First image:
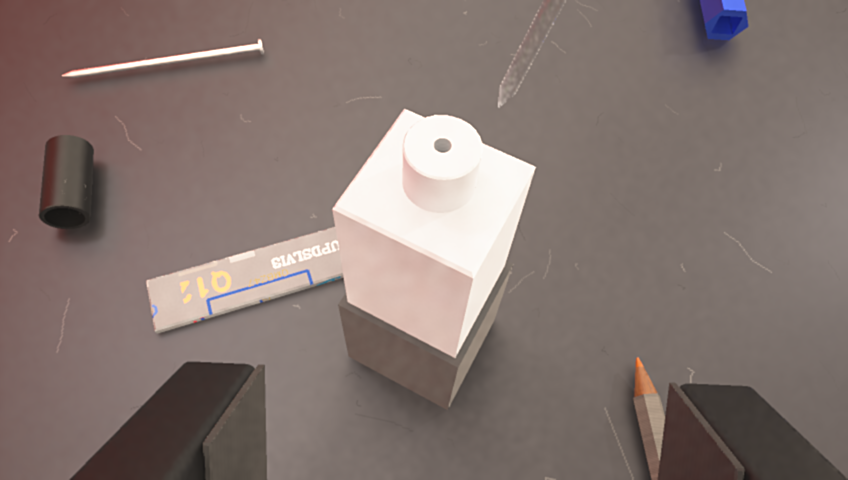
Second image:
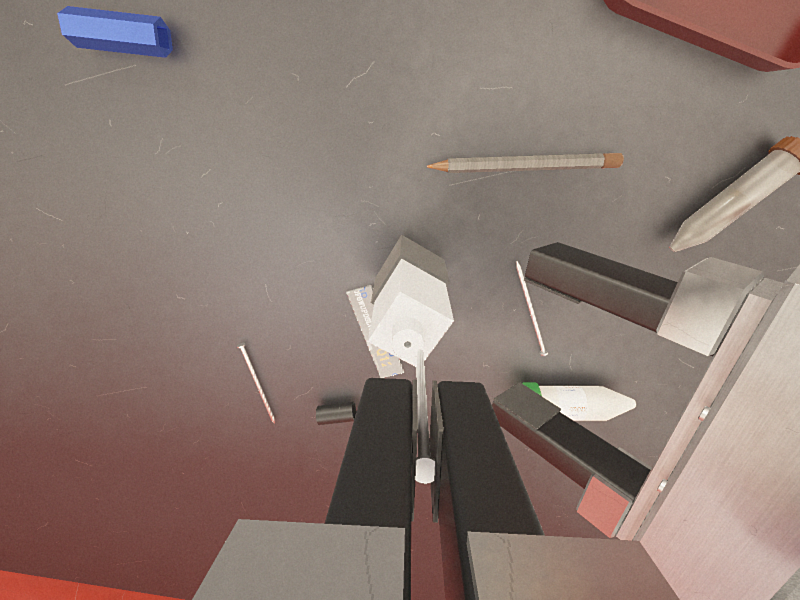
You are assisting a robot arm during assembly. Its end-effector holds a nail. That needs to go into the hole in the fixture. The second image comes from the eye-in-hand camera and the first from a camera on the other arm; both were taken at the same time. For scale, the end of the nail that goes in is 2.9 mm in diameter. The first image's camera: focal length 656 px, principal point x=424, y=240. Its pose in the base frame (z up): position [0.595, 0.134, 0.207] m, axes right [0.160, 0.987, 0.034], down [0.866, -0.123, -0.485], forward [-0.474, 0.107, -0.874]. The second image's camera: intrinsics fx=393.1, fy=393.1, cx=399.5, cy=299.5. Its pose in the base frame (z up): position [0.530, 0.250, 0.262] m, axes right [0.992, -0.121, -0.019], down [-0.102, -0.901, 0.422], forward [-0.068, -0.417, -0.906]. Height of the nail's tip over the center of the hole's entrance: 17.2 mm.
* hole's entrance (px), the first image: x=442, y=145
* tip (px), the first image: x=498, y=106
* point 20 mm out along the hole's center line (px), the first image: x=449, y=73
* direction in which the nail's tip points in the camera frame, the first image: [-0.25, 0.49, 0.83]
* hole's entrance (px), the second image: x=407, y=344
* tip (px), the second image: x=419, y=349
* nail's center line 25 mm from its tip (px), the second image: x=420, y=372
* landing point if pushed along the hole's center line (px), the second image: x=418, y=329
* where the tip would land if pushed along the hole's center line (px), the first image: x=486, y=165

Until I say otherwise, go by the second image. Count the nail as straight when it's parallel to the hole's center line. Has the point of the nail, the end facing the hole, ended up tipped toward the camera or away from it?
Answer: Away from it

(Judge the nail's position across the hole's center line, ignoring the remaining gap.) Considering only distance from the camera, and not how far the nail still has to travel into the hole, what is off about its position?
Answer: It is too close to the camera

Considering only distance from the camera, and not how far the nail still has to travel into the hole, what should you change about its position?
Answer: Move it farther from the camera

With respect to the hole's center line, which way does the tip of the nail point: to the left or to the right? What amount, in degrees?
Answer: 0.5 degrees right

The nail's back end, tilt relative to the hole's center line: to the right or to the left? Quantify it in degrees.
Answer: 0.5 degrees left

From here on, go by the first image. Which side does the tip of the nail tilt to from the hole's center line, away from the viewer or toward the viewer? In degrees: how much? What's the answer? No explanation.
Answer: 3.3 degrees toward

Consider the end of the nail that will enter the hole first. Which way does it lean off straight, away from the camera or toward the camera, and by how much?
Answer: Toward the camera, 3.3°
